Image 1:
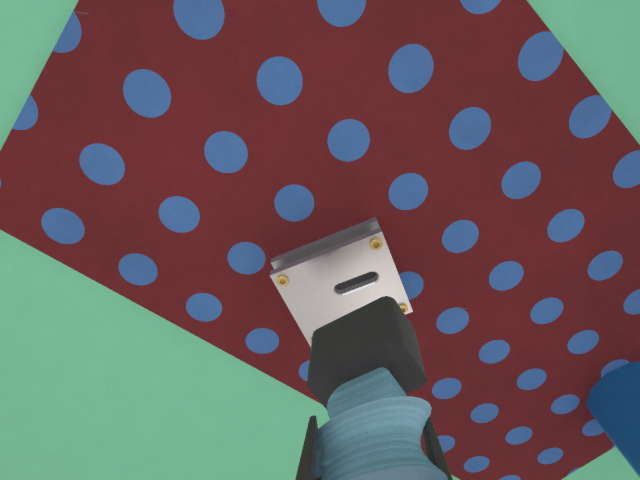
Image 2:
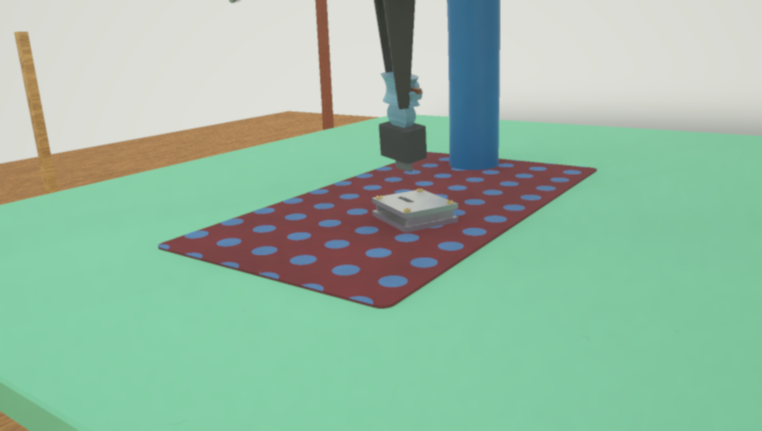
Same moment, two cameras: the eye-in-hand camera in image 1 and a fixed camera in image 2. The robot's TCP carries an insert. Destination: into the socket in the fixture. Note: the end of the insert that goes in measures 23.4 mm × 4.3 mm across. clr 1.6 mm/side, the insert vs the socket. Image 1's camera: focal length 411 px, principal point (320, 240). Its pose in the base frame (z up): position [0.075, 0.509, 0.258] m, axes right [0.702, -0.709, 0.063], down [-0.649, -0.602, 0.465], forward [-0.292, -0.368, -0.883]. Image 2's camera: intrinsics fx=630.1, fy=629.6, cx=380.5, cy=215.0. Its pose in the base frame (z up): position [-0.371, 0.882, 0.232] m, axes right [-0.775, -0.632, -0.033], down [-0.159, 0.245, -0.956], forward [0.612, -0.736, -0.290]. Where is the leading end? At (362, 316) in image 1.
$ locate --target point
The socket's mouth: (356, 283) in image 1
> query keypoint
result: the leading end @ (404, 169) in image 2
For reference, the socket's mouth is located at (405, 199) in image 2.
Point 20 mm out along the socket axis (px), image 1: (361, 304)
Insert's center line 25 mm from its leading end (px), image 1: (363, 349)
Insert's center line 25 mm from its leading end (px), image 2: (402, 145)
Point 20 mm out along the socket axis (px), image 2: (405, 180)
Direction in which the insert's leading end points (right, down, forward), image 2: [0.07, 0.91, 0.41]
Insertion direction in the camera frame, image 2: [0.03, 0.96, 0.29]
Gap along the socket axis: 32 mm
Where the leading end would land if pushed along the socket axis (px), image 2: (404, 199)
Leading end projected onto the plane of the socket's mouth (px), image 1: (353, 282)
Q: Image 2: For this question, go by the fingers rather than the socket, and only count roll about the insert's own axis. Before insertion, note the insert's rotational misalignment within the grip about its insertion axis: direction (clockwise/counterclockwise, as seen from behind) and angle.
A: Counterclockwise, 28.0°
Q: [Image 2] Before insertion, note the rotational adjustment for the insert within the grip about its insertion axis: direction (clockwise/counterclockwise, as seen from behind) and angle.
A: Clockwise, 28.0°
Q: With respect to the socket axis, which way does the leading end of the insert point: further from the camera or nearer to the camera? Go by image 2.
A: Further
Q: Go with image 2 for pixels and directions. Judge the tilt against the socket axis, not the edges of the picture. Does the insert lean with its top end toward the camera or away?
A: toward
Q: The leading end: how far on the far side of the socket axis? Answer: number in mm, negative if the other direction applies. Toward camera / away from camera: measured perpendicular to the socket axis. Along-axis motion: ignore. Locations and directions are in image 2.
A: -2
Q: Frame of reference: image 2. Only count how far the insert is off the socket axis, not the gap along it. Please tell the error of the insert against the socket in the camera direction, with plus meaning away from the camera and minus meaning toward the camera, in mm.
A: -2 mm
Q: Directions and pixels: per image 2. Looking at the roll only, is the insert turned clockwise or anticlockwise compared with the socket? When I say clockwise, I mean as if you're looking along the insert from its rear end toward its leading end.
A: Anticlockwise
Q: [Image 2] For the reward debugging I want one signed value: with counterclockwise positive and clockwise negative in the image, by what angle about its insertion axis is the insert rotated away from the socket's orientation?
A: 10.7°
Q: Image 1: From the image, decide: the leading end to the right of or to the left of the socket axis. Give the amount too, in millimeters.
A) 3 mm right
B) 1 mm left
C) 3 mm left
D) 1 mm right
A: B
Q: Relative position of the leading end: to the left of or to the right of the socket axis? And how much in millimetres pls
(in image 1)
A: Left, 1 mm
